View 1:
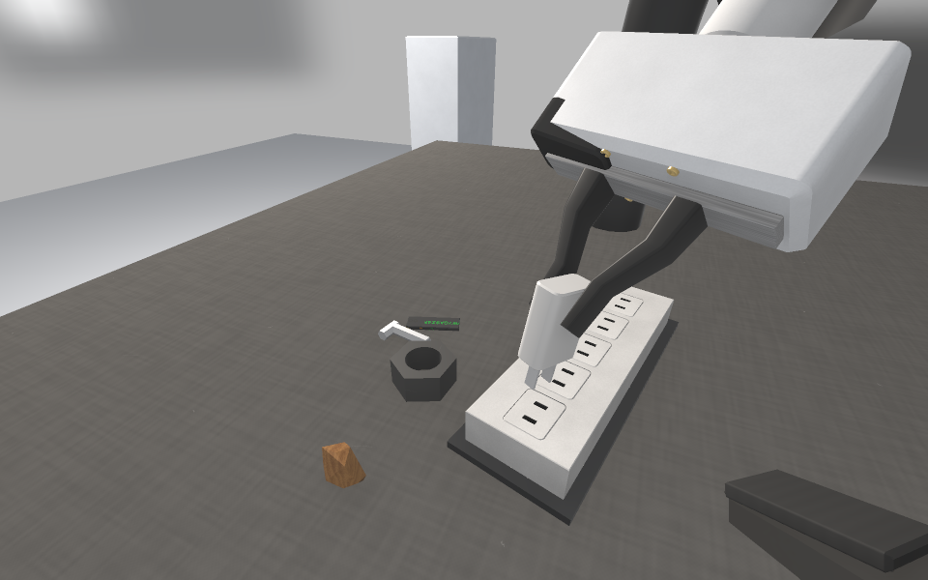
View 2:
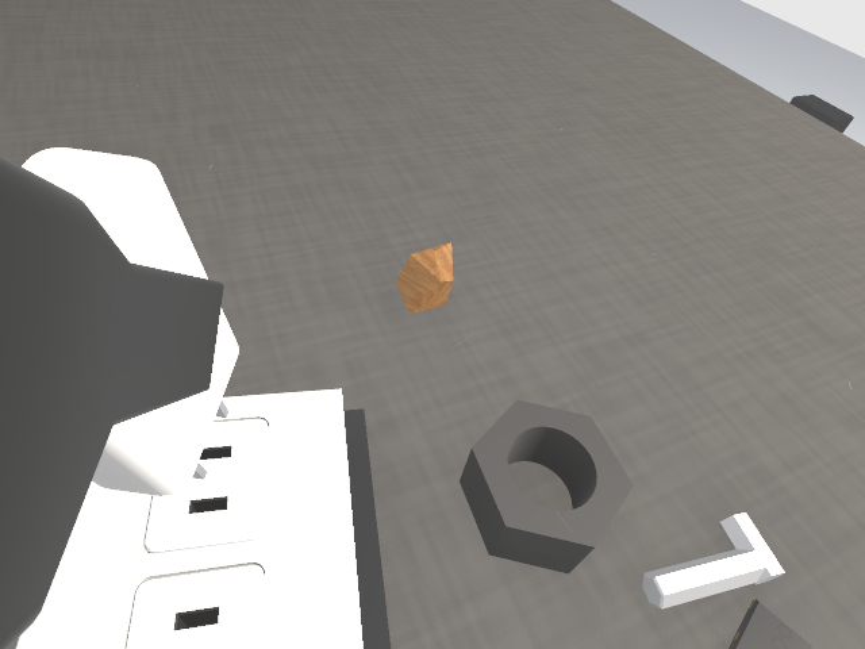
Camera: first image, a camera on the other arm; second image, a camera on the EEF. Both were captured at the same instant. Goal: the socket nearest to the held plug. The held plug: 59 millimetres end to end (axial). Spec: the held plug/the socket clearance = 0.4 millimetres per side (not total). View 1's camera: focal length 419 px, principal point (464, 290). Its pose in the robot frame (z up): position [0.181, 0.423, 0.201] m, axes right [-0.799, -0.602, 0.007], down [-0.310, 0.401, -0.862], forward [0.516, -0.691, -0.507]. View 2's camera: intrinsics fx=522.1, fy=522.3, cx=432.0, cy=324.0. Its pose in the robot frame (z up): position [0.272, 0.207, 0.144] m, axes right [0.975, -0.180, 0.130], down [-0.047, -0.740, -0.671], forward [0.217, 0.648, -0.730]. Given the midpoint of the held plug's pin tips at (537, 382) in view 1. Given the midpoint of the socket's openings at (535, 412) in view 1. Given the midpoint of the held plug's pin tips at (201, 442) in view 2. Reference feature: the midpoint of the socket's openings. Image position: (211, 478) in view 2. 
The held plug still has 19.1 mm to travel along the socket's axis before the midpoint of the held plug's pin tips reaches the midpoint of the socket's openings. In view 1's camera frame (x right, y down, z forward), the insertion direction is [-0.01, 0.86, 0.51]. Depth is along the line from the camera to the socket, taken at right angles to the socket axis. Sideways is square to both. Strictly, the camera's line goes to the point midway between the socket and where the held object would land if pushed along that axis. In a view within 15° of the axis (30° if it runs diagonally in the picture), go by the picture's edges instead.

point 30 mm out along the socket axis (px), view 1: (540, 370)
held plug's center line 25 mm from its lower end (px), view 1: (549, 343)
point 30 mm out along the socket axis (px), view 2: (182, 404)
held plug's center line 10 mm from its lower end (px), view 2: (185, 422)
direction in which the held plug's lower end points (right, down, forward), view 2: [-0.08, 0.55, 0.83]
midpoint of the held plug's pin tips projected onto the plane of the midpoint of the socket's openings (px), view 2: (218, 485)
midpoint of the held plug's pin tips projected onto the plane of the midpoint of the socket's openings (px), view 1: (534, 408)
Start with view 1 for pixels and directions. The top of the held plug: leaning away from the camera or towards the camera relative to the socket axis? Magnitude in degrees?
6° away
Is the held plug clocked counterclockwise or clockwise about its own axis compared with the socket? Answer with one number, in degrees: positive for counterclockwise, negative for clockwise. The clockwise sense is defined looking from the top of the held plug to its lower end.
-16
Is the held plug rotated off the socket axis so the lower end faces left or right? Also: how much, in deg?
8° left
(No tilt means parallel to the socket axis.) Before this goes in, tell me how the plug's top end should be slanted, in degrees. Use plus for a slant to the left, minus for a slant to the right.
+8°
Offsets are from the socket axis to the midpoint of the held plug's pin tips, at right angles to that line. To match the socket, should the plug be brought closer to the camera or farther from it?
Closer
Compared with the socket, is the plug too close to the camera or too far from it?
Too far
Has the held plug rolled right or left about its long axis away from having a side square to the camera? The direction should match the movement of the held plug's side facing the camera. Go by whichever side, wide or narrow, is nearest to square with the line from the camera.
left
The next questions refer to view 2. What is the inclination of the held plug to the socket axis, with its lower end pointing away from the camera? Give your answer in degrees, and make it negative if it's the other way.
6
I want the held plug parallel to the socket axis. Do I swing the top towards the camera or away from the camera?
away
